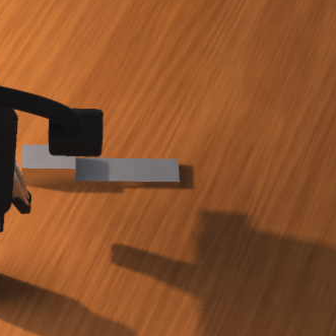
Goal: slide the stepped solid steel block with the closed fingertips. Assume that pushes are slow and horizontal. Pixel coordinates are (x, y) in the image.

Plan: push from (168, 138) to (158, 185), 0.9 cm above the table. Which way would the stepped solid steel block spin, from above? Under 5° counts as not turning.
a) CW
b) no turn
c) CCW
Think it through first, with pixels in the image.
In the image, it goes mostly down.
The center of mass is at (79, 168).
The push's line passes right of the center of mass.
Pushing down, right of the center of mass, turns it clockwise.
Answer: a
